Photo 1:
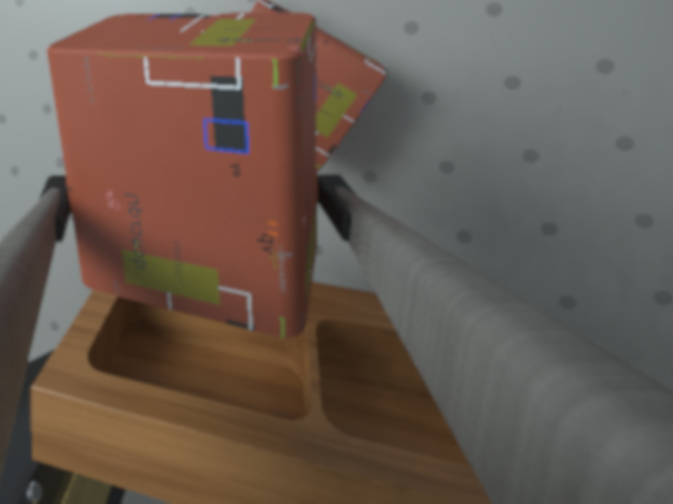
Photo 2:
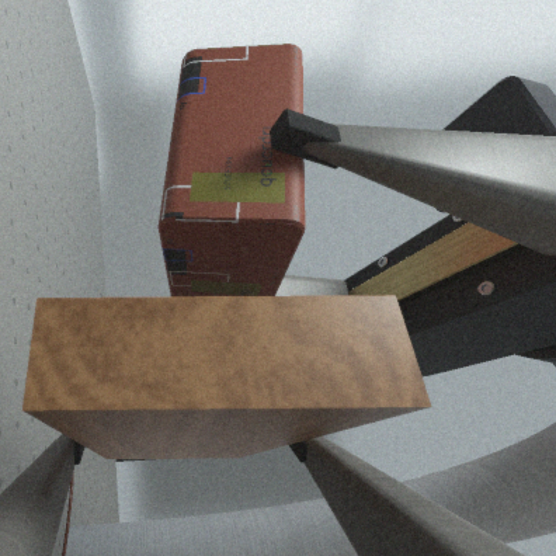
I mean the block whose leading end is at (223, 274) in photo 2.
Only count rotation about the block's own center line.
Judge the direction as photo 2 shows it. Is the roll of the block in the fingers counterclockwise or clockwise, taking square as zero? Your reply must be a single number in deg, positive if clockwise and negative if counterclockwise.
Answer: -24
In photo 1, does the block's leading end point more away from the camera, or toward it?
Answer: Away
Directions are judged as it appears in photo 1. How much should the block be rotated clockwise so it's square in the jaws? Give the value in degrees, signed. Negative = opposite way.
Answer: -24
